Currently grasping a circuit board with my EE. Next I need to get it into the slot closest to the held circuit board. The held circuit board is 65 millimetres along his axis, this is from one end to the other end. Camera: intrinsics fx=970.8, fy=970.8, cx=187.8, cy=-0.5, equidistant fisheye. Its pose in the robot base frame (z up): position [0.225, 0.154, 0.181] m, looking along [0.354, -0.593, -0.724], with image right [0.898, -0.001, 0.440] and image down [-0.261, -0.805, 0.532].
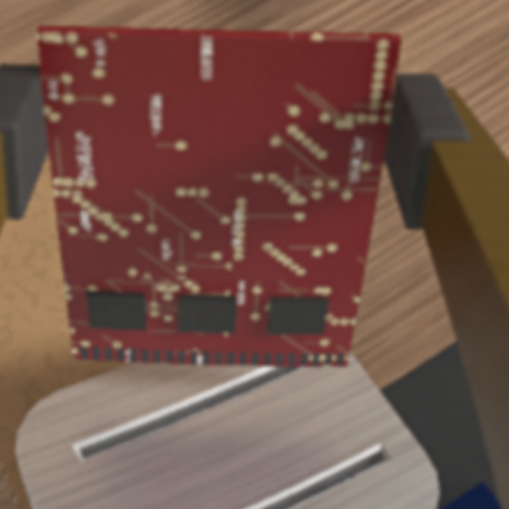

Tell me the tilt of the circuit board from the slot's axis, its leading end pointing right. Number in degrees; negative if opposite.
0
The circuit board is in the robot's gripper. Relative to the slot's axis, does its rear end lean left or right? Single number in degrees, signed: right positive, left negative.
0
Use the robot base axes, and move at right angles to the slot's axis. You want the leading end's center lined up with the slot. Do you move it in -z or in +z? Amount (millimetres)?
0 mm
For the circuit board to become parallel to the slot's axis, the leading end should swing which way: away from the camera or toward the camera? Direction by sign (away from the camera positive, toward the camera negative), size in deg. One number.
+6
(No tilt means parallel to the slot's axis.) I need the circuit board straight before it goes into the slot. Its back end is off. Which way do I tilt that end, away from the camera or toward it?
Toward the camera.
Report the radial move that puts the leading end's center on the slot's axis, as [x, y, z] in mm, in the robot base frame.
[-1.4, 0.0, -0.3]
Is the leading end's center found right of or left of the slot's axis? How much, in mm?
right, 1 mm
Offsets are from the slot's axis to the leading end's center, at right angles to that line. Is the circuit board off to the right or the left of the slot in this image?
The right
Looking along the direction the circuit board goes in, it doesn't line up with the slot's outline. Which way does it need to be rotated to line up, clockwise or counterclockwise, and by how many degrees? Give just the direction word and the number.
counterclockwise 28
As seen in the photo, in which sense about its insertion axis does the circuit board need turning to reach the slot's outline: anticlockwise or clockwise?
anticlockwise
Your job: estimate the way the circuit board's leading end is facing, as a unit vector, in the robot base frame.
[-0.05, -1.00, 0.09]
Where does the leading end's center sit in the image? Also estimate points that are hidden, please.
[210, 362]
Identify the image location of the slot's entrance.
[201, 403]
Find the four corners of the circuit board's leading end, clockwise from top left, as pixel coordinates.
[76, 353], [344, 360], [345, 367], [75, 360]
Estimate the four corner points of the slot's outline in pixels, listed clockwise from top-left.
[77, 446], [310, 350], [316, 358], [82, 456]
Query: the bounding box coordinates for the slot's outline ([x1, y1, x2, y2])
[77, 350, 316, 456]
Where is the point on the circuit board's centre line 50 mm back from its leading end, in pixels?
[216, 128]
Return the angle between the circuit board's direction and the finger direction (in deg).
77 degrees
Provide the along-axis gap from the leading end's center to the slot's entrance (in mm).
13 mm
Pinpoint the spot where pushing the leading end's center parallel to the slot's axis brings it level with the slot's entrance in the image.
[209, 401]
